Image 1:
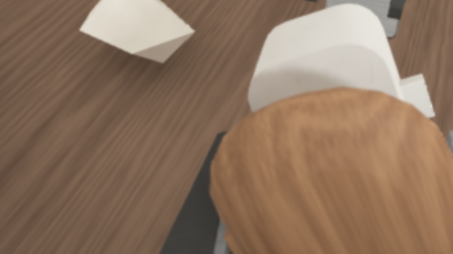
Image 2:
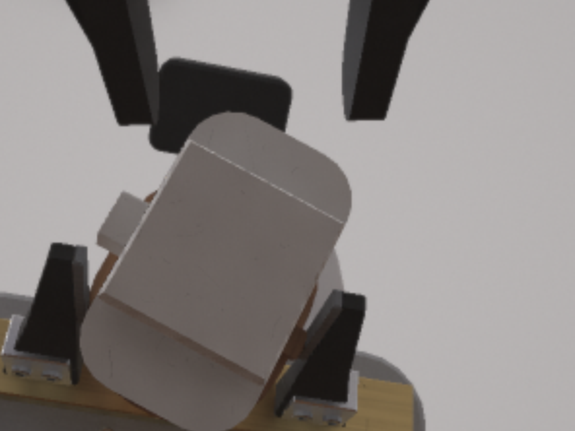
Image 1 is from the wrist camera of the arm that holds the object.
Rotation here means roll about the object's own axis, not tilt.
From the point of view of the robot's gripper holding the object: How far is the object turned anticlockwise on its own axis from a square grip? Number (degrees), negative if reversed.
19
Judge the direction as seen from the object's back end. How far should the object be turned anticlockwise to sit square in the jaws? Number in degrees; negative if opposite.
-19
